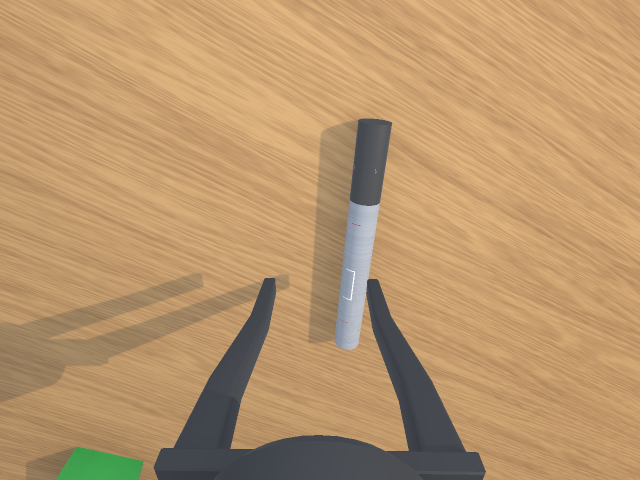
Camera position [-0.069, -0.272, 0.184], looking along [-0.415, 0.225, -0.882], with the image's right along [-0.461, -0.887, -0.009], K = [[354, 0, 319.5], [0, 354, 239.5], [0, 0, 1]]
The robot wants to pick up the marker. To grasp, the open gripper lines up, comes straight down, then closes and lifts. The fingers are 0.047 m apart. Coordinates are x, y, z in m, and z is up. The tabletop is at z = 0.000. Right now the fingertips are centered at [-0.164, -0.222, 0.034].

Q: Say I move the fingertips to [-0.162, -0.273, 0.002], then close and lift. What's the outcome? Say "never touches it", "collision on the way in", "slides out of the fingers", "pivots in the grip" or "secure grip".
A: collision on the way in

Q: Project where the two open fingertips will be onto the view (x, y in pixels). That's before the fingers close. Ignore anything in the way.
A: [358, 216] and [442, 217]

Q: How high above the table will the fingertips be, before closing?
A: 0.002 m

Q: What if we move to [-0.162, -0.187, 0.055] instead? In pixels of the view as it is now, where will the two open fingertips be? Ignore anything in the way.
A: [204, 335] and [301, 336]
